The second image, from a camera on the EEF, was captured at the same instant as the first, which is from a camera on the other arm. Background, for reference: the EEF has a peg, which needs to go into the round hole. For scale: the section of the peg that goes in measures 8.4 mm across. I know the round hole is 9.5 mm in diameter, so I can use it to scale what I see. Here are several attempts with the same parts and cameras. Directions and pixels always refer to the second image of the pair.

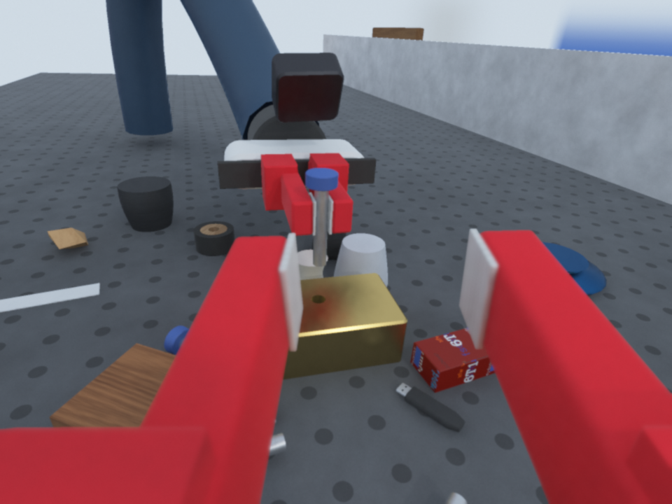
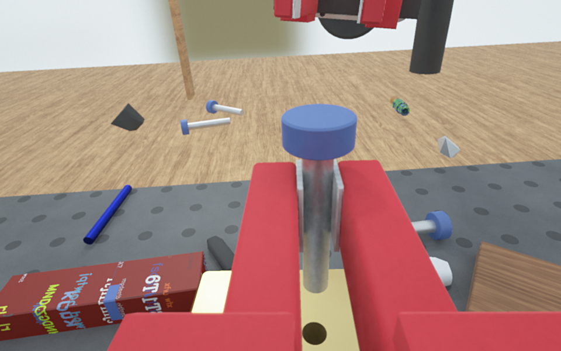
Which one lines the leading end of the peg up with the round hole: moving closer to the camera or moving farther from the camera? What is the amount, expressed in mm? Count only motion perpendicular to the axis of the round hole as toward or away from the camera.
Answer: 0.0 mm
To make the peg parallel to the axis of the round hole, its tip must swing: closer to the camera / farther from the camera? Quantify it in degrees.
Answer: 0°
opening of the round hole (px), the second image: [314, 333]

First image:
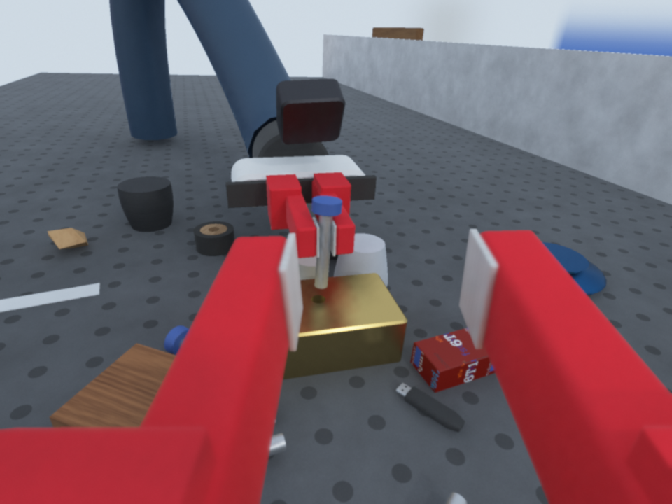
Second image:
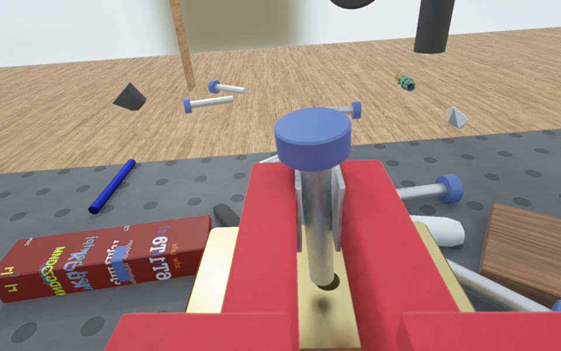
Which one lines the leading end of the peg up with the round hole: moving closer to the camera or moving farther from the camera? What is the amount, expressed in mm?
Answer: 4.5 mm farther
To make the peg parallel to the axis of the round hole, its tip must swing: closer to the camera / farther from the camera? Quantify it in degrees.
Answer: 5° closer
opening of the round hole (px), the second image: [327, 280]

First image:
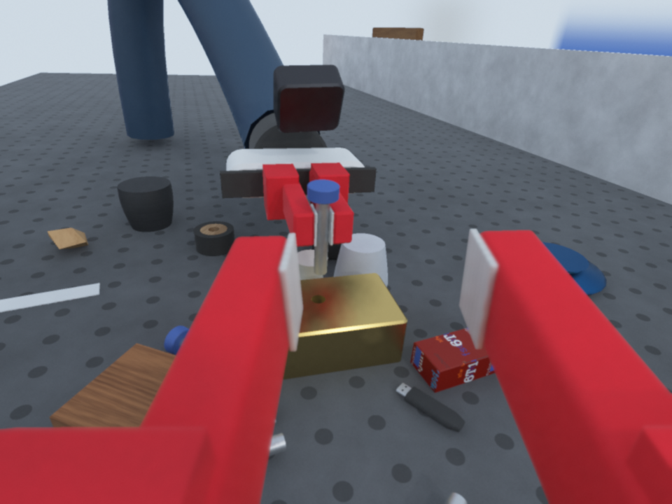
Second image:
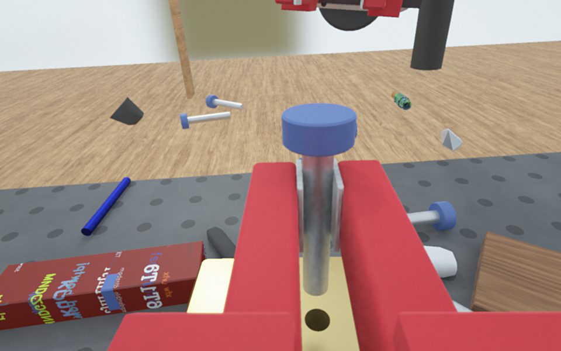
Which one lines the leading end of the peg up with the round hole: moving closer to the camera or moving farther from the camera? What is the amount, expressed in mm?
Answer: 1.9 mm farther
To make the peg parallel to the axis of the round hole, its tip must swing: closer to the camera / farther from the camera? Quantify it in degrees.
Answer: 2° farther
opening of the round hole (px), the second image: [317, 319]

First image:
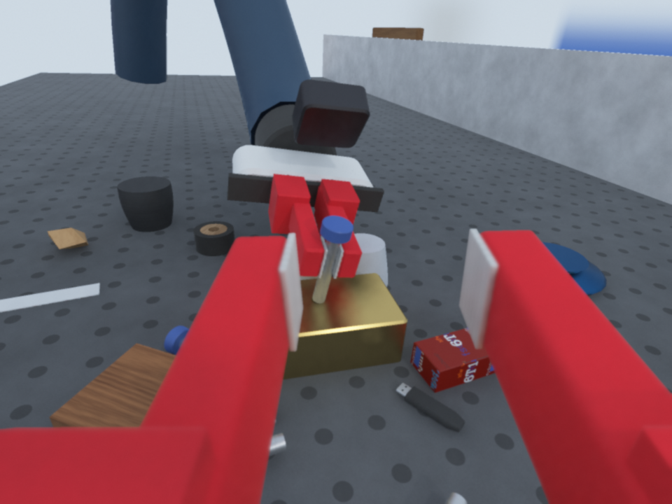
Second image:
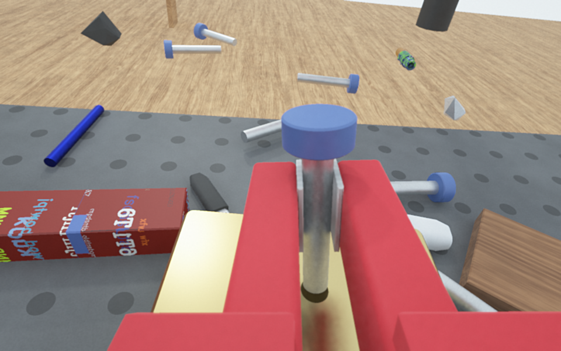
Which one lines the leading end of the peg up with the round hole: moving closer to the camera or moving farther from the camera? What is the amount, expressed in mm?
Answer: 1.5 mm closer
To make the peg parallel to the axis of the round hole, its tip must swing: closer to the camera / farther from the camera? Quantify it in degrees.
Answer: 6° farther
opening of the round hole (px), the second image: [314, 289]

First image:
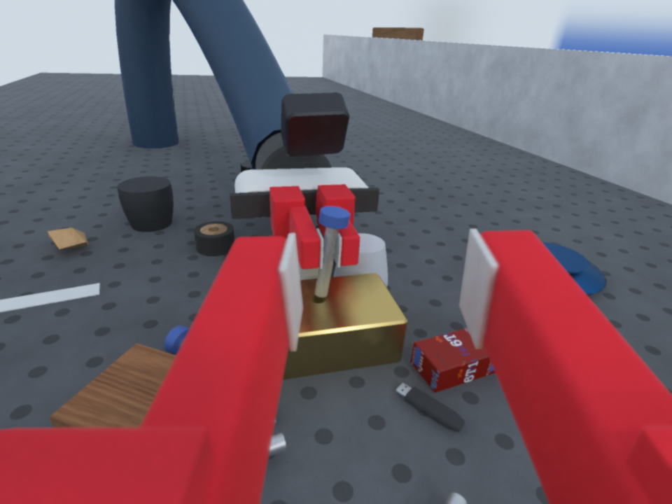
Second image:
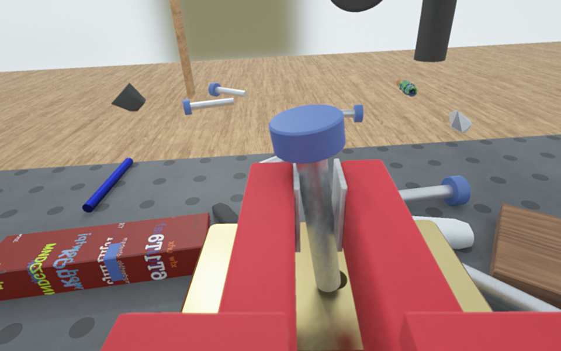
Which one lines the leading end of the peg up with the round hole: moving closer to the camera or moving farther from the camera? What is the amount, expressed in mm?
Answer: 3.2 mm farther
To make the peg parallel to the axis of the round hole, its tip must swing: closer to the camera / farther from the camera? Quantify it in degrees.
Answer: 2° closer
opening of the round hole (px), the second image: [333, 278]

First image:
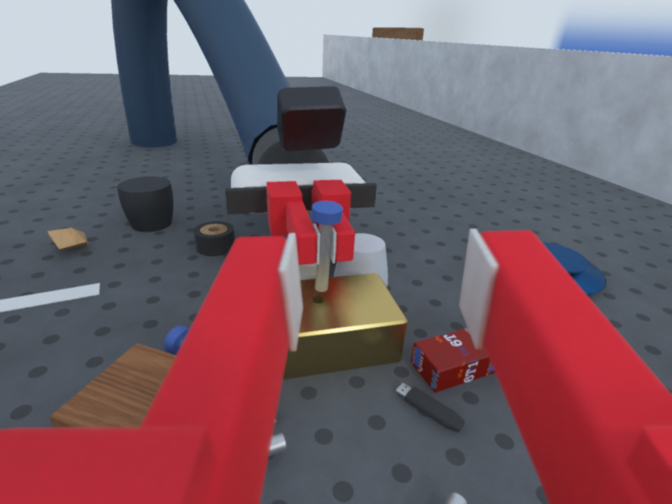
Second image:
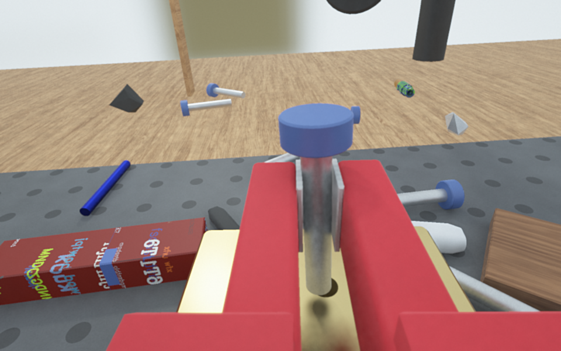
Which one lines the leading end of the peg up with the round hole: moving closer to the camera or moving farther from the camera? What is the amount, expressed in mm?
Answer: 4.5 mm farther
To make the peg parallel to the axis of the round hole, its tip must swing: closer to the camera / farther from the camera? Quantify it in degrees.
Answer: 2° farther
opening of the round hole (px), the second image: [324, 286]
